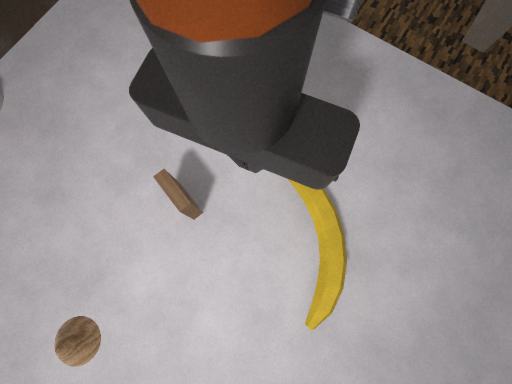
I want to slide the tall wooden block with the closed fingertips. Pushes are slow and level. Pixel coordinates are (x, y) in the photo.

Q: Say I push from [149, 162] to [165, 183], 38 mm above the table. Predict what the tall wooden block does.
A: It slides along with almost no turn.

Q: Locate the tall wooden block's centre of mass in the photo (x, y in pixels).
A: [180, 196]
